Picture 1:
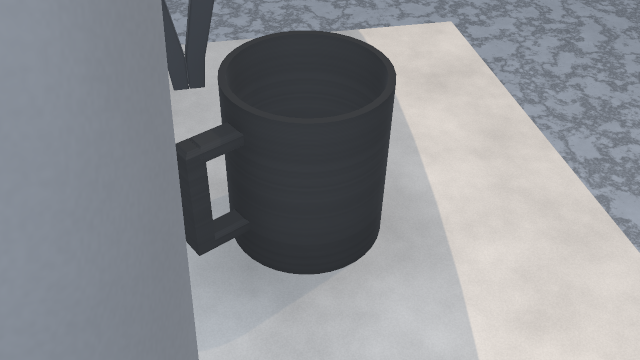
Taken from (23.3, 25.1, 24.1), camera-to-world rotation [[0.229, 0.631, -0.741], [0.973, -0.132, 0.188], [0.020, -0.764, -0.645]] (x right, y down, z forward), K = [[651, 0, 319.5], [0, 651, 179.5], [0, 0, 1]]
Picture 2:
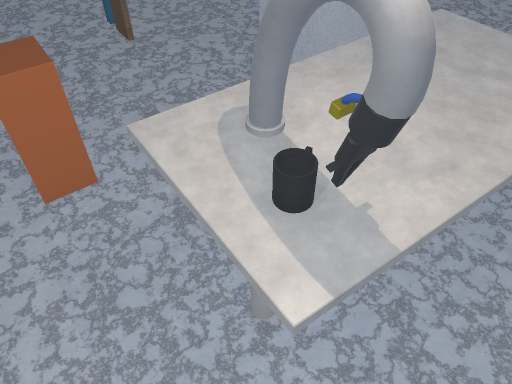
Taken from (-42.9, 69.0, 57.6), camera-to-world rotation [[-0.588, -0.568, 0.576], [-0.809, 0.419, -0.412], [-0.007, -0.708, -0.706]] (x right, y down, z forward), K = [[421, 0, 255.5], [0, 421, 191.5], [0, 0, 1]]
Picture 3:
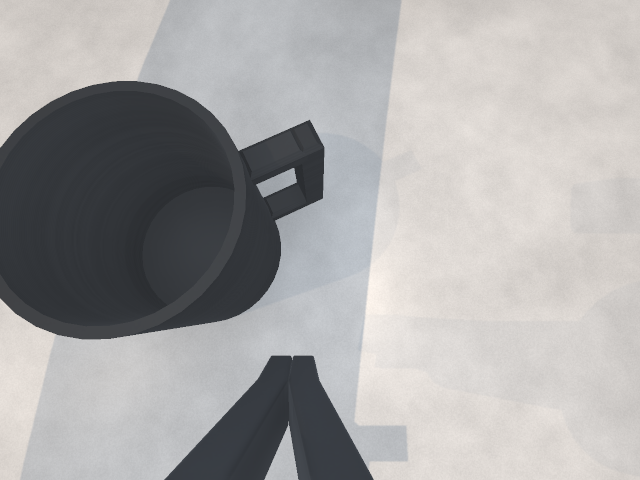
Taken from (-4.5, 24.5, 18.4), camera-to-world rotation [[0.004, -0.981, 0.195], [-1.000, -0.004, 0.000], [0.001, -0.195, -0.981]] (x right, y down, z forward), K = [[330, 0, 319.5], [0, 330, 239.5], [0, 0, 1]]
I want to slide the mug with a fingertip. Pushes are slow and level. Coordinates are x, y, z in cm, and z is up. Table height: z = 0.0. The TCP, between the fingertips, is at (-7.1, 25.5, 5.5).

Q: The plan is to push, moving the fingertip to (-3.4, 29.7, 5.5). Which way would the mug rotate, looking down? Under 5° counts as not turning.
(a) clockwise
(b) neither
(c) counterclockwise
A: a
